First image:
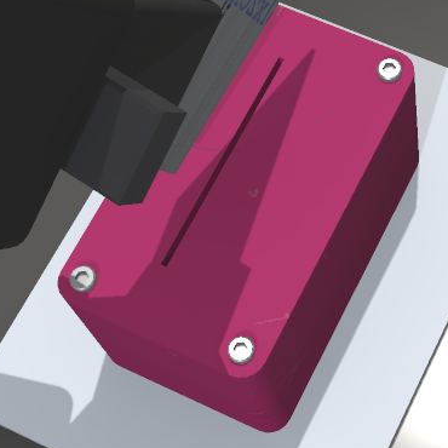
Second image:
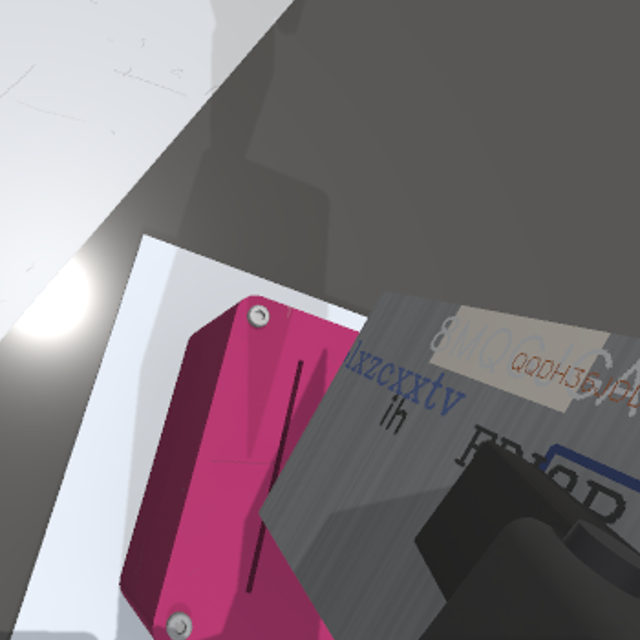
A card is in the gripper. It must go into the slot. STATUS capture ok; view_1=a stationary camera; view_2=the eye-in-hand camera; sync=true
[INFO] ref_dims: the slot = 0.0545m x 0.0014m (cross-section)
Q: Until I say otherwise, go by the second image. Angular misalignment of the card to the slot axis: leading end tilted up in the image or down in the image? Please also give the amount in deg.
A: 20 deg up
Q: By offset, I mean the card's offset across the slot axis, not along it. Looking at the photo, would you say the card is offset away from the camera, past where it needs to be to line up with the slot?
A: Yes
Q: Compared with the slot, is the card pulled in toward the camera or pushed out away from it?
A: Pushed out
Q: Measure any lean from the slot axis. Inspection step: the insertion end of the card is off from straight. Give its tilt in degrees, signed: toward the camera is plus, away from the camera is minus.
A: -7°
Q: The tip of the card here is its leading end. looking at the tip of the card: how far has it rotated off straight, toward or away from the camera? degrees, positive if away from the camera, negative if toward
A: +7°
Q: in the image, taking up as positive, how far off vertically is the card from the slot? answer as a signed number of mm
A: +14 mm
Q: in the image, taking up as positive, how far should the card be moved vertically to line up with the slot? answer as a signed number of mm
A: -14 mm
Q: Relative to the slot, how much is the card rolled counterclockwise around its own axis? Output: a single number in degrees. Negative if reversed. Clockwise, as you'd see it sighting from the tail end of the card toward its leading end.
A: -9
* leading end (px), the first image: [240, 63]
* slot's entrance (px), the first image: [224, 158]
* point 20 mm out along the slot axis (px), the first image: [209, 116]
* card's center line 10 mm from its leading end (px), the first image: [226, 55]
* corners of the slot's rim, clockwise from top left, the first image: [277, 60], [282, 62], [168, 262], [162, 260]
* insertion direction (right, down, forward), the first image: [0.03, 0.42, 0.91]
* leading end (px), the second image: [321, 403]
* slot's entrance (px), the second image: [276, 470]
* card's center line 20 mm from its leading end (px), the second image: [363, 433]
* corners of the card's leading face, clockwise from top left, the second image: [379, 296], [382, 298], [264, 508], [260, 506]
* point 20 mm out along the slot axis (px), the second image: [315, 472]
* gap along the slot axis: 18 mm
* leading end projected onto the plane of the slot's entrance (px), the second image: [286, 408]
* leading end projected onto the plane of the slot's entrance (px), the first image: [251, 102]
